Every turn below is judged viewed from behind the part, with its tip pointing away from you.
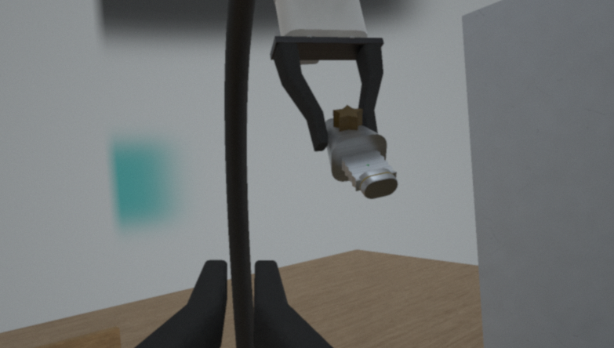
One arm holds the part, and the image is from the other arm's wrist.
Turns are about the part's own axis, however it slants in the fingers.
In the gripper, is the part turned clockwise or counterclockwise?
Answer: clockwise
